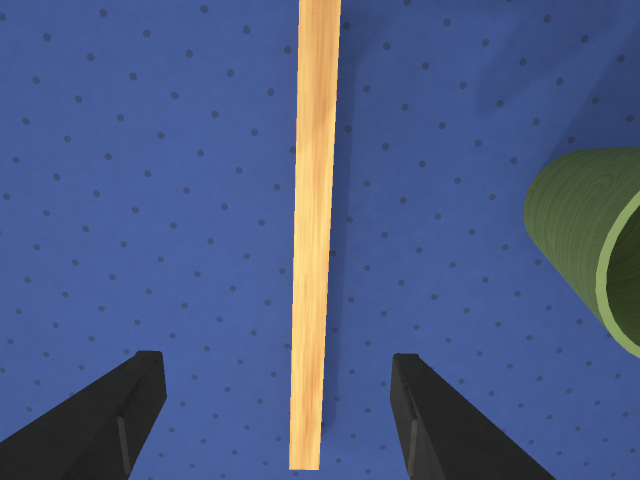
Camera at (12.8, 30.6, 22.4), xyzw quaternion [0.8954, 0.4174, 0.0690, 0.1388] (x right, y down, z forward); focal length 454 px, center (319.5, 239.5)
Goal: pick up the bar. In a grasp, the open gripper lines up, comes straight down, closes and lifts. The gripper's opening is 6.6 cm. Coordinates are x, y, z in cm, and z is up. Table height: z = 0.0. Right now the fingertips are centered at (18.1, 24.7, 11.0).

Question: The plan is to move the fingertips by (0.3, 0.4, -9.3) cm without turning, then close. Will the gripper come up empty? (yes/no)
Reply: no

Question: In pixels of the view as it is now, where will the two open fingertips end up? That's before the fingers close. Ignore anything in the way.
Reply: (237, 261) and (372, 263)

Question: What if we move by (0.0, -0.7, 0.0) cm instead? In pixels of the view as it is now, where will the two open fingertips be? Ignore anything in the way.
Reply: (149, 387) and (373, 389)
